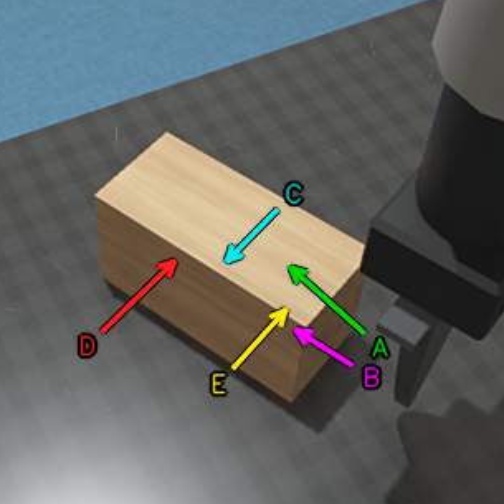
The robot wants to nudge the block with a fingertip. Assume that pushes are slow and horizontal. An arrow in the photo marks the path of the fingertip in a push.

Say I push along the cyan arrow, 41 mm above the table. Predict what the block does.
It slides along with almost no turn.
